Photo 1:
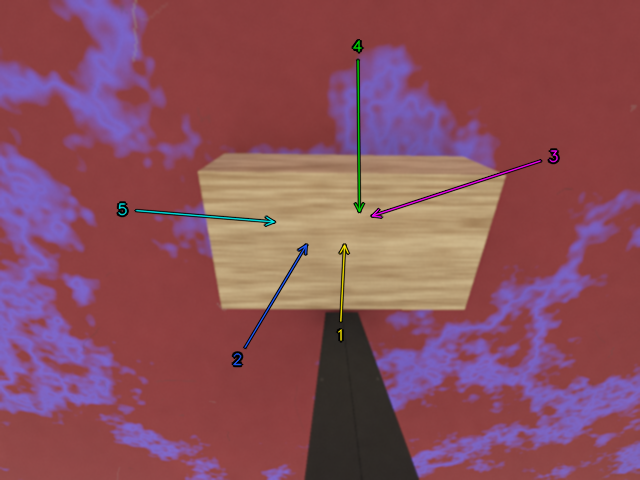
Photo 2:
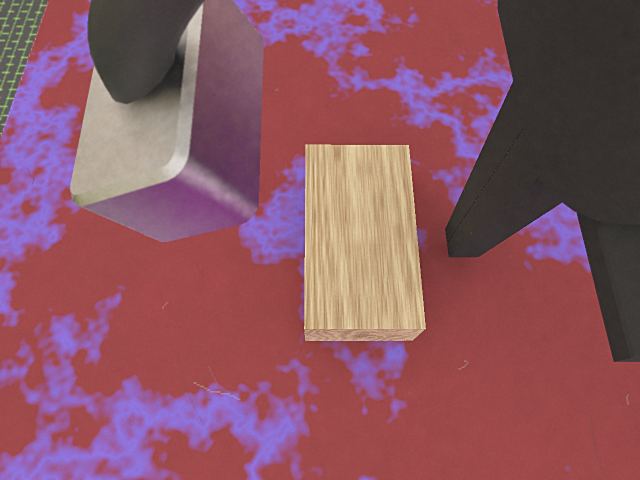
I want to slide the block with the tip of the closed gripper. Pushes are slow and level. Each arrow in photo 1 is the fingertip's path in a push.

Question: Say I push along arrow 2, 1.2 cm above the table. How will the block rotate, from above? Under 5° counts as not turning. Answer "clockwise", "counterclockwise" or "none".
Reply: clockwise
